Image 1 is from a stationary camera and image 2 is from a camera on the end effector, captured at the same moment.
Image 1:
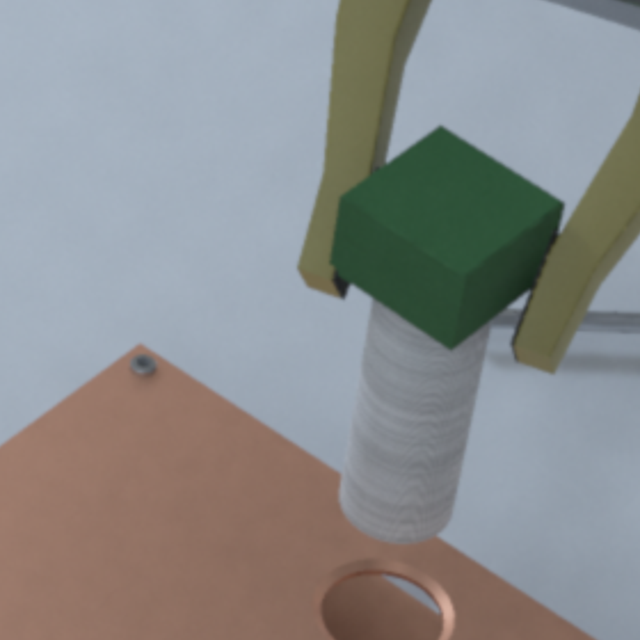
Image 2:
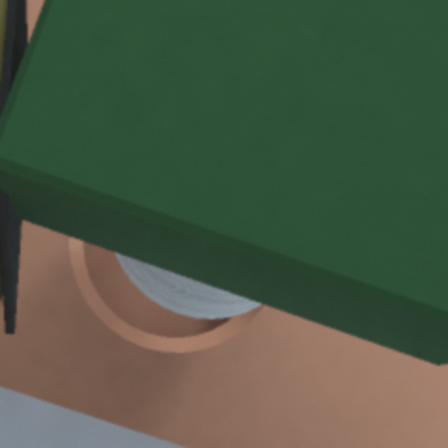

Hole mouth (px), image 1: (383, 611)
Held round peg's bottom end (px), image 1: (396, 500)
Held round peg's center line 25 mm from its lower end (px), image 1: (413, 408)
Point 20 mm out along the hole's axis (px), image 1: (396, 539)
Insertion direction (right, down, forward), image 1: [-0.04, 0.77, 0.64]
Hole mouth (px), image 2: (175, 241)
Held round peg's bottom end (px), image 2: (207, 215)
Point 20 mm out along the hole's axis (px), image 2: (187, 225)
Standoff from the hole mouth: 30.0 mm
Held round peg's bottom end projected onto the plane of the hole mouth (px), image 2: (185, 242)
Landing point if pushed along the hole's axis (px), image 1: (376, 608)

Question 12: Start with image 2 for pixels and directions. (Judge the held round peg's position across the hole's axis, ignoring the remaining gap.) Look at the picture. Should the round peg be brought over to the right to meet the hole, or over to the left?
left

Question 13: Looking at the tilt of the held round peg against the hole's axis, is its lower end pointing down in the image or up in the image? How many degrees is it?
Down, 2°

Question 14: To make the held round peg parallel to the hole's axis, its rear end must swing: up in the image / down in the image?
Down

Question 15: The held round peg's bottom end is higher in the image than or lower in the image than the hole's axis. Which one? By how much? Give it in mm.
0.0 mm

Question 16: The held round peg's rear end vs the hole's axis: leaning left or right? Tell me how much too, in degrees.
Left, 1°
